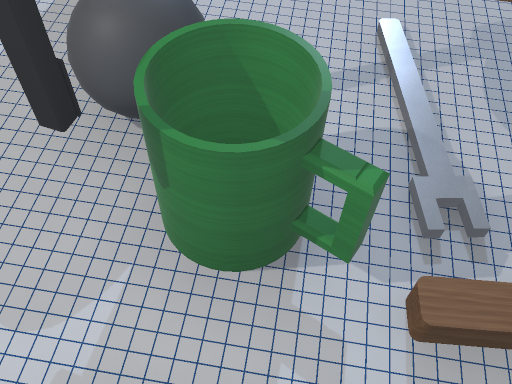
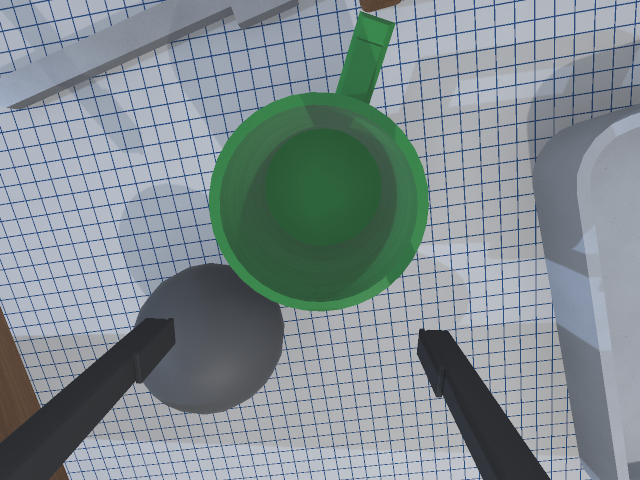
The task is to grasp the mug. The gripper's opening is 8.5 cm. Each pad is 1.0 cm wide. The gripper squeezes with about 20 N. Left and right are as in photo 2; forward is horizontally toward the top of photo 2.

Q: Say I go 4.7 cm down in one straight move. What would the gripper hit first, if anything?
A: The ball
